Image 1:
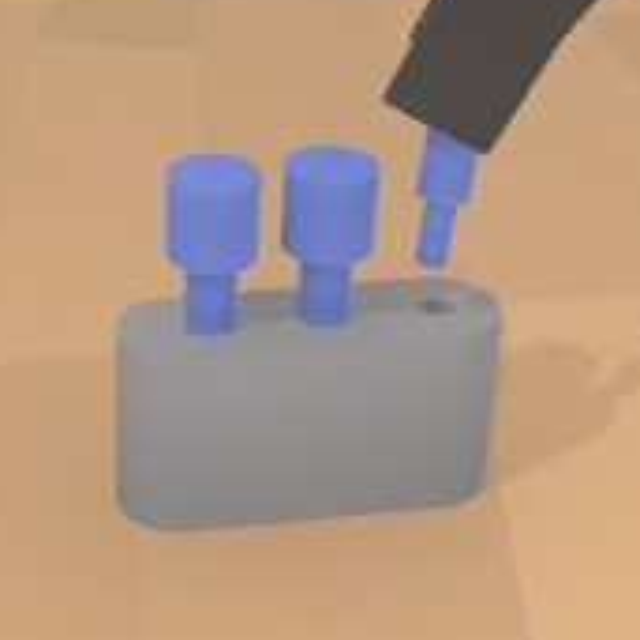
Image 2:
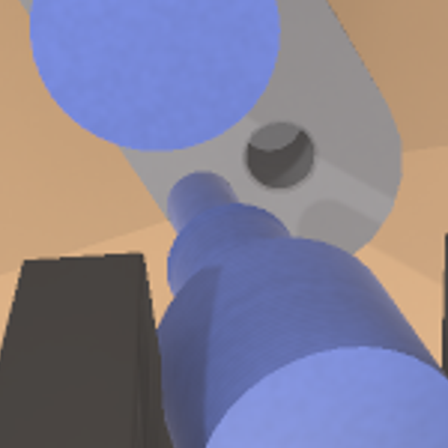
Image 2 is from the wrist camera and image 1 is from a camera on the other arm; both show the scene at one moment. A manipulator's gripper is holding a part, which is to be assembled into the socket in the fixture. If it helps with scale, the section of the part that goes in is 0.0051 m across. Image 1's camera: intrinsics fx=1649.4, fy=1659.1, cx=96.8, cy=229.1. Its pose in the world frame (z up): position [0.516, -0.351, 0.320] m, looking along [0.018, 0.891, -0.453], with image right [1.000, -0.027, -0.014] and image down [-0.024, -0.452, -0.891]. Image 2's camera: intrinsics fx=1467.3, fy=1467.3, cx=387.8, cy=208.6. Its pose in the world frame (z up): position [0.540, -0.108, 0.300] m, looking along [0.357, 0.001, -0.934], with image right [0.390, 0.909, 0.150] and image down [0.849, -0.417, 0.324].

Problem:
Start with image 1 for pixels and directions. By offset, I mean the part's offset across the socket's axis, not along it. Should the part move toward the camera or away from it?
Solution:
away

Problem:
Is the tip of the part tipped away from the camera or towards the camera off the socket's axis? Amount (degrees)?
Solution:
8° towards

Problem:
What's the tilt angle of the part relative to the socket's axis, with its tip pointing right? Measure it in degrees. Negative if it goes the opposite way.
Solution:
-5

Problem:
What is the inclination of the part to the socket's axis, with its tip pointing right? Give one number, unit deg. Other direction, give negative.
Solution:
-5
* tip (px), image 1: (430, 262)
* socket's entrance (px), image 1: (434, 305)
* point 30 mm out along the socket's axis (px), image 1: (449, 139)
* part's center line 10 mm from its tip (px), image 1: (441, 203)
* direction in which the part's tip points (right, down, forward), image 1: [-0.10, 0.93, 0.34]
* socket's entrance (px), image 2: (280, 156)
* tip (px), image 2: (200, 202)
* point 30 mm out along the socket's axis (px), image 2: (318, 294)
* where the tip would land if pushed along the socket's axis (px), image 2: (196, 157)
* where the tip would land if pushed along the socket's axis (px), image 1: (424, 325)

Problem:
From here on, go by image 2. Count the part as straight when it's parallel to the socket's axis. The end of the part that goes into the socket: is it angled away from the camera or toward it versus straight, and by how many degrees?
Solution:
Toward the camera, 5°

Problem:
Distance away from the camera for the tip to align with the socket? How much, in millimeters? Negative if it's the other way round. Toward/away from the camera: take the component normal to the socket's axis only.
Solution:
1.2

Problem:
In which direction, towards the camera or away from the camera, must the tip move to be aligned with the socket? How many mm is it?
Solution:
1.2 mm away
